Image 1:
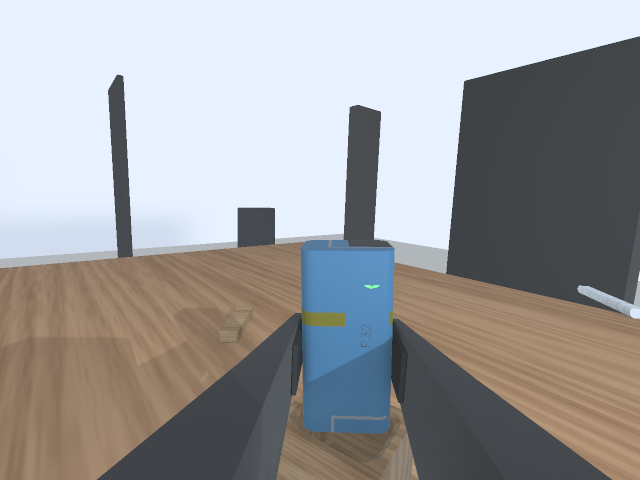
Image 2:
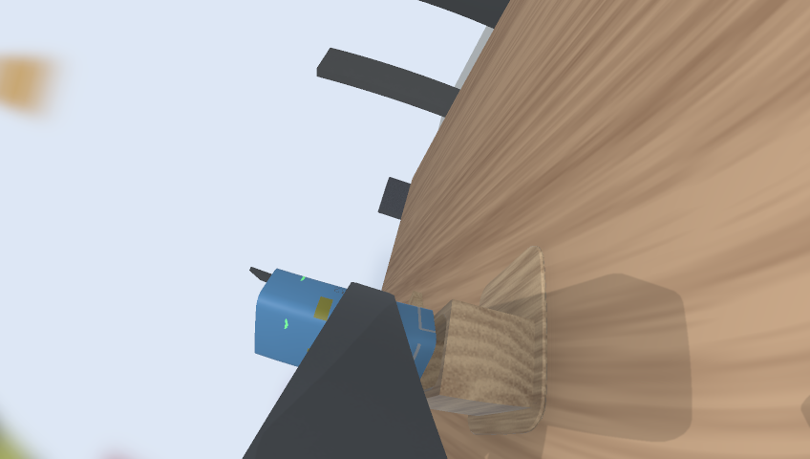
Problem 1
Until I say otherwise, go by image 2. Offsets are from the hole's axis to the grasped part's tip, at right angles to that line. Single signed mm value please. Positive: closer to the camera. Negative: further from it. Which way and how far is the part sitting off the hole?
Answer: -1

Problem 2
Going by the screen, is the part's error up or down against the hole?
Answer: The error is up on the screen.

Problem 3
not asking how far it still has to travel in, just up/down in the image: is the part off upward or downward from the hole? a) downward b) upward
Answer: b

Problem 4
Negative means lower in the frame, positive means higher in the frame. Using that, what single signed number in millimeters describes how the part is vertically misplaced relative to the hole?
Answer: +1 mm

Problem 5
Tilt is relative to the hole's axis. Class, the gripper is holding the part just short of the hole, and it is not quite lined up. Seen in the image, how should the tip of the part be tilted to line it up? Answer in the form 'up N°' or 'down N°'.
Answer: down 1.8°

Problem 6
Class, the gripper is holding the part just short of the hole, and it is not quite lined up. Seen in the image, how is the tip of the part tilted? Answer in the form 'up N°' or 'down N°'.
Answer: up 1.8°

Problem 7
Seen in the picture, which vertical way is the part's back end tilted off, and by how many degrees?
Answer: Down, 1.8°
